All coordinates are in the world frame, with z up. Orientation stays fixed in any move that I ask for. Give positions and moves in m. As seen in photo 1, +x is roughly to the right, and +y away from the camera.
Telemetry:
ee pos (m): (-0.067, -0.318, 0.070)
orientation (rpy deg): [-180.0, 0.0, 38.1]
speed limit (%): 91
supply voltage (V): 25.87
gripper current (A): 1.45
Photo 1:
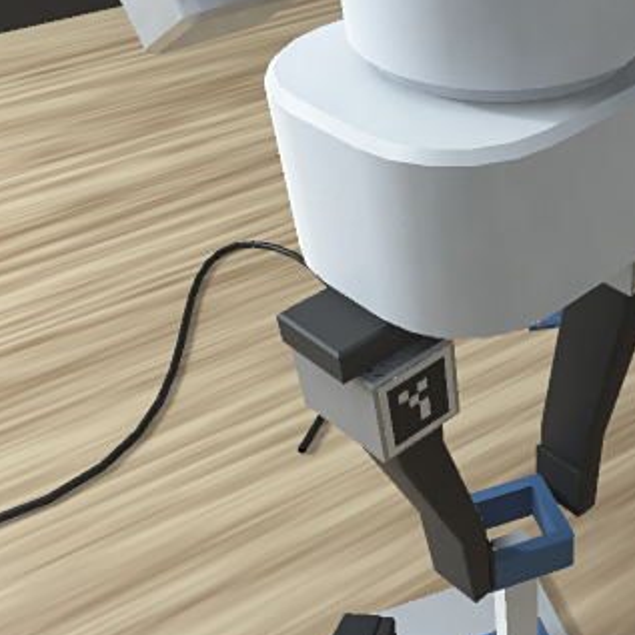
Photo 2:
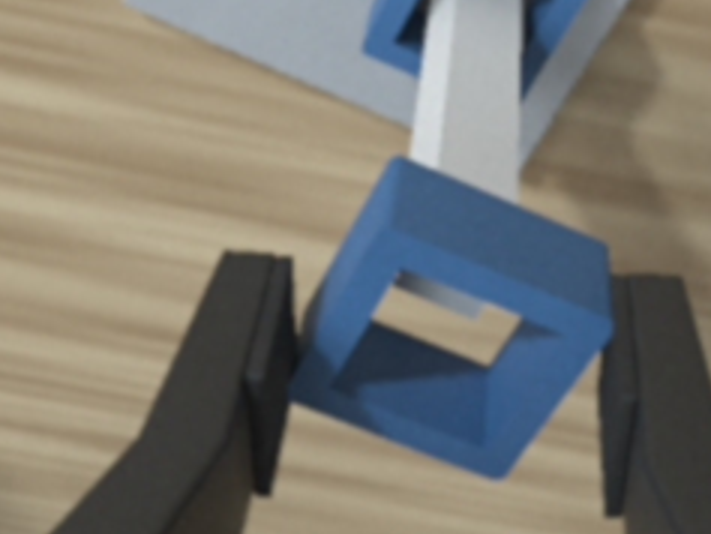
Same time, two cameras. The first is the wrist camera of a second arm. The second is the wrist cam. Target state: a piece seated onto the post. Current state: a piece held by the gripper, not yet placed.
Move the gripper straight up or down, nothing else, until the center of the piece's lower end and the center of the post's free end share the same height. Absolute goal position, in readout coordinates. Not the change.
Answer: (-0.067, -0.318, 0.069)
